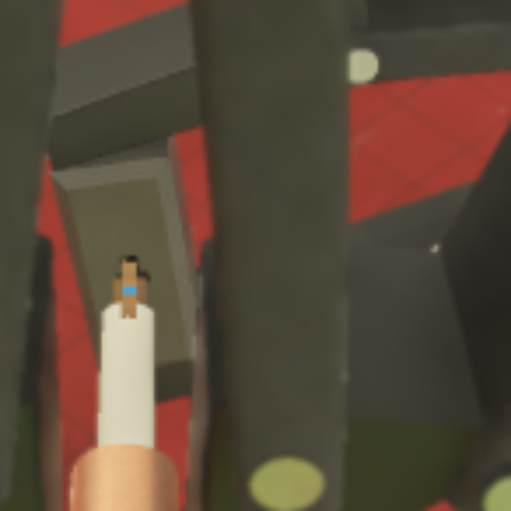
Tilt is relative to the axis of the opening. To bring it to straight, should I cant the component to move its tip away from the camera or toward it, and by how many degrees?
Tip away from the camera, 2°
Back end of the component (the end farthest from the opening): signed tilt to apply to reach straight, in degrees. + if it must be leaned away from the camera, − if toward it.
-2°
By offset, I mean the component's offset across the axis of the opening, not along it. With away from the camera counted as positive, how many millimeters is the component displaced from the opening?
-6.0 mm
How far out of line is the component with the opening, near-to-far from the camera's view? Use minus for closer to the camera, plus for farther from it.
-6.0 mm
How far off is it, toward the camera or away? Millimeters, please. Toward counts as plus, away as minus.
+6.0 mm
